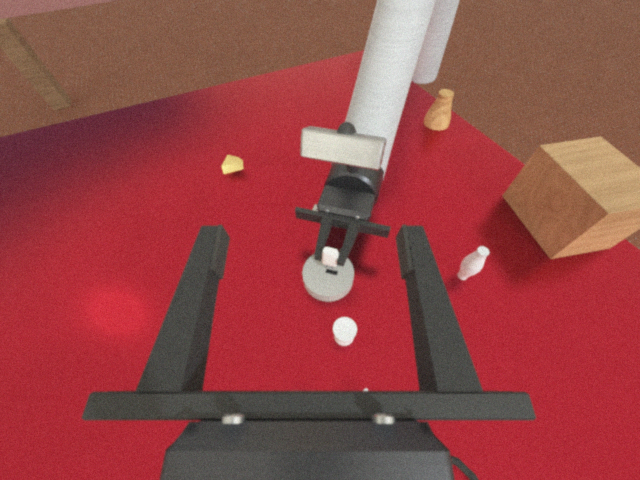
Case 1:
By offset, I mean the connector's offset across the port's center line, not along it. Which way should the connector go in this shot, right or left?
It should go right.
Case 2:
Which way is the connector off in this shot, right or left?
It's off to the left.
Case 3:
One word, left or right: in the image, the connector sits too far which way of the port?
left
